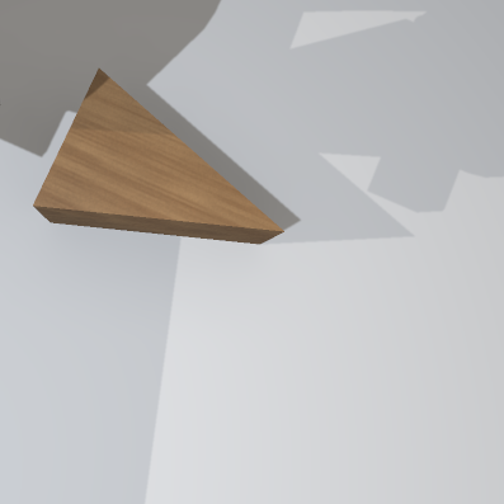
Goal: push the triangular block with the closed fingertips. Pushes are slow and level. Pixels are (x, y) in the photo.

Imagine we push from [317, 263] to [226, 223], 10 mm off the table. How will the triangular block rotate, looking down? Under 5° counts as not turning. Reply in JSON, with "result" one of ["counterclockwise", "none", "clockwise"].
{"result": "none"}

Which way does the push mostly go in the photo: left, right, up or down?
left
